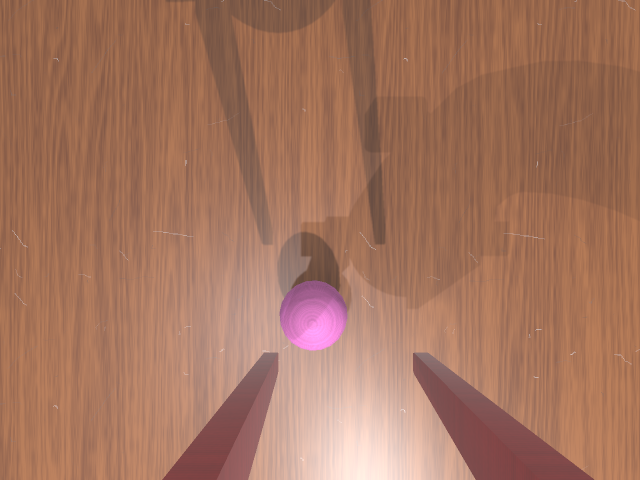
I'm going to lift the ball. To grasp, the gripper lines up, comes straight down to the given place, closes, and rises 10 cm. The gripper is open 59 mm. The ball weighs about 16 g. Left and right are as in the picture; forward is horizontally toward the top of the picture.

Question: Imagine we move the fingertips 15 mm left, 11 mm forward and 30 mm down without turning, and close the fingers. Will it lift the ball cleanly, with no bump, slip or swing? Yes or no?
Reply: Yes

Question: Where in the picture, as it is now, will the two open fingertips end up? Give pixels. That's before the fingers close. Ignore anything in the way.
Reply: (259, 319) and (368, 318)

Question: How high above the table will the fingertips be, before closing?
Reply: 22 mm

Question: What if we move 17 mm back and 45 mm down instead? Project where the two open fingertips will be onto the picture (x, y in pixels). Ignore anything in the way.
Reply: (289, 358) and (389, 358)

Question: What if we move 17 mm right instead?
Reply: (317, 361) and (452, 361)
